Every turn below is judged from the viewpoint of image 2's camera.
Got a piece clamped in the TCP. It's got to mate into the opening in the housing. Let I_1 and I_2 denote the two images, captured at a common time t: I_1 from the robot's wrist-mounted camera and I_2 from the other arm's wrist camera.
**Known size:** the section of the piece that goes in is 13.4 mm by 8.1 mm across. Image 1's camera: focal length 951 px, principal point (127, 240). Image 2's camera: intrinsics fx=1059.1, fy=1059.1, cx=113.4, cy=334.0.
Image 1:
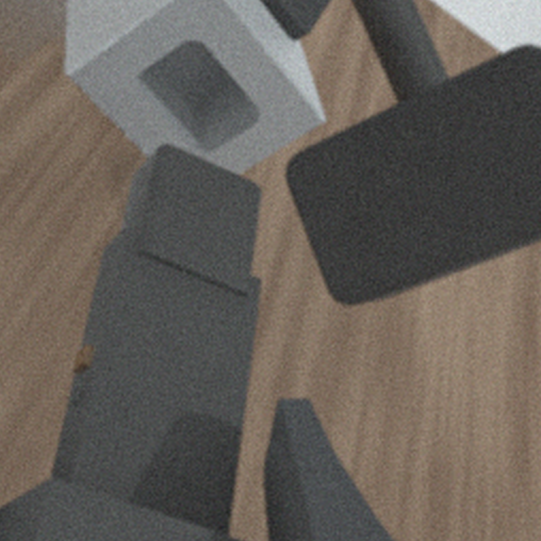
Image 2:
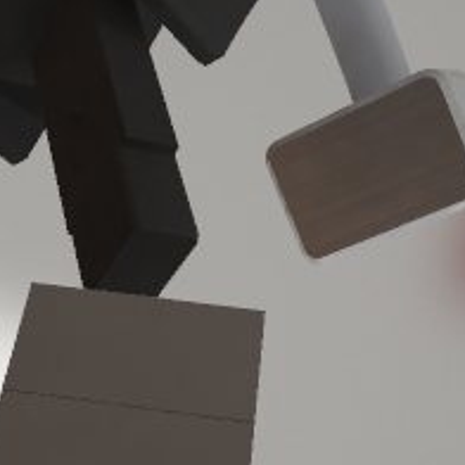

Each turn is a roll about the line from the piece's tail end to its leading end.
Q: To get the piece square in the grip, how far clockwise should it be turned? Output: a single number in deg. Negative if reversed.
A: +25
